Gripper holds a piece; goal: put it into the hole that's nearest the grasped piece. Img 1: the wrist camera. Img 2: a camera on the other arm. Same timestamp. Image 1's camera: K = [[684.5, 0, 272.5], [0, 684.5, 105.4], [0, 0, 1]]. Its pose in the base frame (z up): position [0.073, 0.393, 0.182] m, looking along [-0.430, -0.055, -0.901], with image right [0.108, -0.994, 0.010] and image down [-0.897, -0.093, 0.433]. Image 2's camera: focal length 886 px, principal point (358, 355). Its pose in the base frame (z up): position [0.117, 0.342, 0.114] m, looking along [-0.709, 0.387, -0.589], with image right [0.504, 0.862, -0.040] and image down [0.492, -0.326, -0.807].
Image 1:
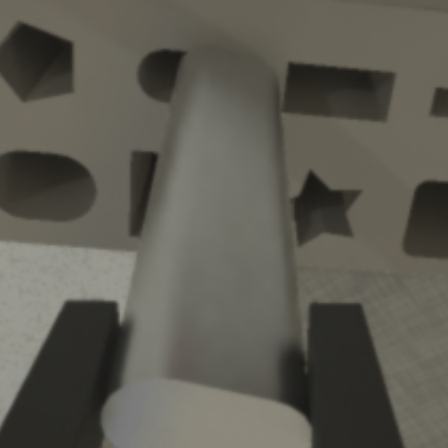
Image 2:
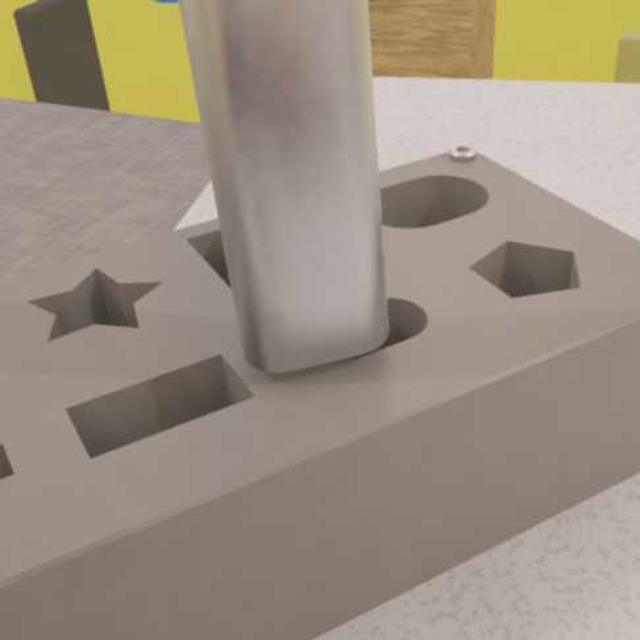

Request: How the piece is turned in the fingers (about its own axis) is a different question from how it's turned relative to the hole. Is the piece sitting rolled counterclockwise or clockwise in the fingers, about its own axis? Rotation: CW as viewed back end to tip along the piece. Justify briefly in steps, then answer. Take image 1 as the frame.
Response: Across its tip, its midline runs from (180, 63) to (277, 93)
Square in the fingers, that would run from (178, 78) to (279, 78)
So it's rolled about 19° clockwise
Answer: Clockwise
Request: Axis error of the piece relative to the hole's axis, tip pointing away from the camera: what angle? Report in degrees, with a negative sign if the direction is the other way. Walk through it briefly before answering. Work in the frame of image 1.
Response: If it were straight, the piece would be seen about 24° from end-on
It's seen about 25° from end-on
Its back end leans 25 - 24 = 1° farther from the camera, so its tip points closer to the camera
Answer: -1
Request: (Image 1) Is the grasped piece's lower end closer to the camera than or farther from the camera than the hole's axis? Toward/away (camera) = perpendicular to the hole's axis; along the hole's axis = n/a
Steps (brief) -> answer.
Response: Image 1: tip at (229, 78), hole at (188, 78)
Image 2: tip at (316, 340), hole at (361, 329)
Let g be the gap along the axis, d the offset away from image 1's camera, and s the offset to the right in image 1
s ≈ 9.7 mm
In image 1 it looks -2.4 mm out along the axis: 0.41 g + 0.91 d - 0.06 s = -2.4
In image 2 it looks -1.4 mm out along the axis: 0.82 g + 0.52 d - 0.22 s = -1.4
Solving: g = 3.0 mm, d = -3.4 mm
Answer: Closer
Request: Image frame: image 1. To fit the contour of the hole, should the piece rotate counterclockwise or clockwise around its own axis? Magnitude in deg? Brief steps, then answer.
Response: Across its tip, its midline runs from (180, 63) to (277, 93)
Matched to the hole, that would run from (178, 74) to (279, 83)
So it's rolled about 13° clockwise
Answer: Counterclockwise, 13°
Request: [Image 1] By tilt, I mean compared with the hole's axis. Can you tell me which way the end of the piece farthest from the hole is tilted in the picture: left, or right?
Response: Right
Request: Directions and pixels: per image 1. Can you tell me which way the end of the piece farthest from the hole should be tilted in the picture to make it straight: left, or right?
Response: Left
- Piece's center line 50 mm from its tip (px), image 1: (222, 196)
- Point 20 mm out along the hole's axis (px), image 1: (179, 114)
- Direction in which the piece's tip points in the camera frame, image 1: [-0.03, -0.46, 0.89]
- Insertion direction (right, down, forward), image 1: [-0.01, -0.43, 0.90]
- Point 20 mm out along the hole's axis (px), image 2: (356, 228)
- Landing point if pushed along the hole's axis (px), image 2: (317, 354)
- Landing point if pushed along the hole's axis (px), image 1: (229, 73)
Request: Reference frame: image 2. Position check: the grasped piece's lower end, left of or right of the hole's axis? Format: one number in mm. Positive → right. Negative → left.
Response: -7.9
